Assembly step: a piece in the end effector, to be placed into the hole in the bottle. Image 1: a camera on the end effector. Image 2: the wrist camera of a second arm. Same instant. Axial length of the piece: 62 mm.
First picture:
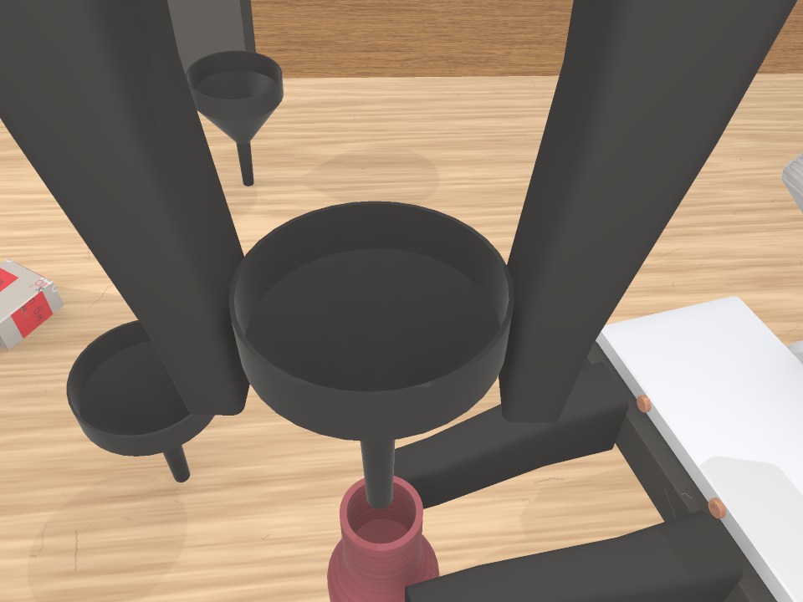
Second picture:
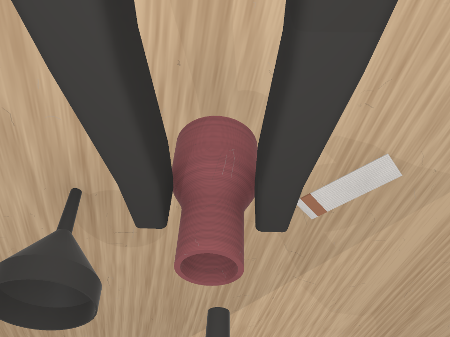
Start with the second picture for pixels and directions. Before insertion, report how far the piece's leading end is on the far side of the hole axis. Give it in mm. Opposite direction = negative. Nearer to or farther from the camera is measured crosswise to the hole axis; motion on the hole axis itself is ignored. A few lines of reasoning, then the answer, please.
The second picture: tip at [218, 311], hole at [209, 268]
The first picture: tip at [379, 497], hole at [381, 510]
Let g be the gap along the axis, d the offset away from the second picture's camera, and s the offset to the right in the second picture
s ≈ 3.1 mm
In the second picture it looks 10.4 mm out along the axis: 0.87 g + 0.5 d - 0.01 s = 10.4
In the first picture it looks -0.3 mm across the axis (right is positive): -0.98 d + 0.2 s = -0.3
Solving: g = 11.5 mm, d = 0.9 mm
Answer: 0.9

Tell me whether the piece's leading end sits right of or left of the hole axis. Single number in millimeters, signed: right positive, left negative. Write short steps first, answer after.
Tip at [218, 311], hole at [209, 268]
Gap along the axis ≈ 11.5 mm
Pushed straight in, it lands at [220, 271]
Its miss has a component of 11.4 px right
Scale that way ≈ 3.66 px/mm
Offset = 11.4 / 3.66 = 3.1 mm
Answer: 3.1

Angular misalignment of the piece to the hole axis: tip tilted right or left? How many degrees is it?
0°
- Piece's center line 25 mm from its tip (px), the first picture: [377, 428]
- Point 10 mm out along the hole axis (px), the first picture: [380, 487]
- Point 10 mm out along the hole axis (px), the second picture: [206, 304]
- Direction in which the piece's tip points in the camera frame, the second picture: [0.03, -0.71, 0.70]
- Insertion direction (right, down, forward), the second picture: [0.03, -0.71, 0.70]
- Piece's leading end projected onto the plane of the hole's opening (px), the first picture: [380, 524]

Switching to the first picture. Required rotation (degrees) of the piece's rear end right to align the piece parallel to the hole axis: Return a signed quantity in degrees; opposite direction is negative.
0
